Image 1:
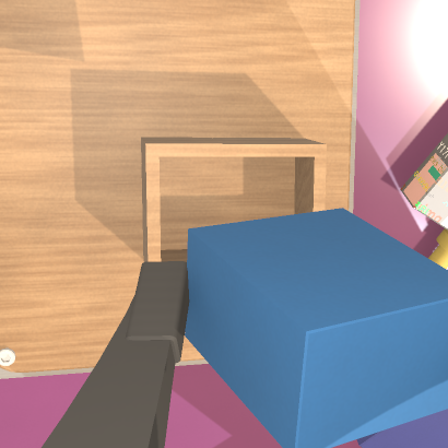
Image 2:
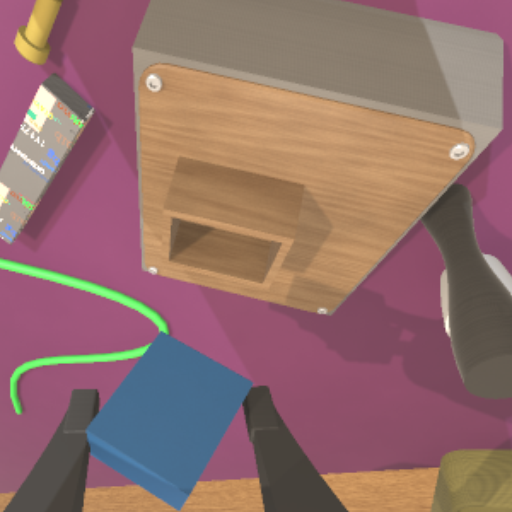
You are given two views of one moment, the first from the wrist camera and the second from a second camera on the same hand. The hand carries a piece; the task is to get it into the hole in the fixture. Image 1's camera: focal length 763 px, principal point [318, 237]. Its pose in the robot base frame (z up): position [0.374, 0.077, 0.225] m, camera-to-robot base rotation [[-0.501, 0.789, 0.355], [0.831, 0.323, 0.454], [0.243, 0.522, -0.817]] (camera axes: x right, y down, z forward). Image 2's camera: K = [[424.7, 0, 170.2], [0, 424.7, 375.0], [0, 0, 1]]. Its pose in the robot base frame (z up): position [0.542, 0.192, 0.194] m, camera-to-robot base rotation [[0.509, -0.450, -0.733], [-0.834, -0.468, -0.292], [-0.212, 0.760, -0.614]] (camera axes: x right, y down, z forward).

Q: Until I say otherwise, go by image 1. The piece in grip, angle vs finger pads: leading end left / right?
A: Left
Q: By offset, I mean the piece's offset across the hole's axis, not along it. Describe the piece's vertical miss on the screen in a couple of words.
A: Too far down
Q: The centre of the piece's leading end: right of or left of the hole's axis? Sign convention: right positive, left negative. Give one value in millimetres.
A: -3.4
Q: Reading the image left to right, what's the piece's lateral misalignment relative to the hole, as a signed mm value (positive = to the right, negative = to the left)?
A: -3.4 mm
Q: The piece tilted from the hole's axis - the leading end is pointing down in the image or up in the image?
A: Up
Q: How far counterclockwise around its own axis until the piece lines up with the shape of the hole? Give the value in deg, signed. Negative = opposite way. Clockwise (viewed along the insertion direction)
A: -1
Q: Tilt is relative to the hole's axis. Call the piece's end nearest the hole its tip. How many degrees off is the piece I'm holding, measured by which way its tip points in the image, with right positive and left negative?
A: -17°
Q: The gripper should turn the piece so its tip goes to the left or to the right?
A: So the tip goes to the right.
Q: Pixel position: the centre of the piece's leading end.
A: [265, 269]
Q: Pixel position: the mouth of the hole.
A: [238, 211]
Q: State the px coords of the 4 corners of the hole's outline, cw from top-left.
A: [159, 156], [314, 156], [312, 261], [161, 267]
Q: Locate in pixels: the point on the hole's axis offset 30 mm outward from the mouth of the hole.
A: [260, 232]
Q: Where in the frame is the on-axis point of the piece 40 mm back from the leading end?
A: [384, 366]
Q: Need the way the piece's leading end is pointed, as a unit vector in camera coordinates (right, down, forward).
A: [-0.54, -0.36, 0.76]
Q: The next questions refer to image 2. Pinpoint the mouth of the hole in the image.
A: [220, 252]
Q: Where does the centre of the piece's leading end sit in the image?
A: [201, 372]
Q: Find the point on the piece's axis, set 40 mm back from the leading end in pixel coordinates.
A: [138, 467]
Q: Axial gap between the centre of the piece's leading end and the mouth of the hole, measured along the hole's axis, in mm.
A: 51.4 mm
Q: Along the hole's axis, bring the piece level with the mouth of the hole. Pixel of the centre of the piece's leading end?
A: [230, 249]
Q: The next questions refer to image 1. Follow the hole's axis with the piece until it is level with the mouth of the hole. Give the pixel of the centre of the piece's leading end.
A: [226, 224]
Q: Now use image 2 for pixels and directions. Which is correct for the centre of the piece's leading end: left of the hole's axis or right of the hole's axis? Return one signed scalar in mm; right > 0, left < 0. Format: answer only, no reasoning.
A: 3.4
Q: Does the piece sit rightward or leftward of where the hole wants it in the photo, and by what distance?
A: Rightward, 3.4 mm
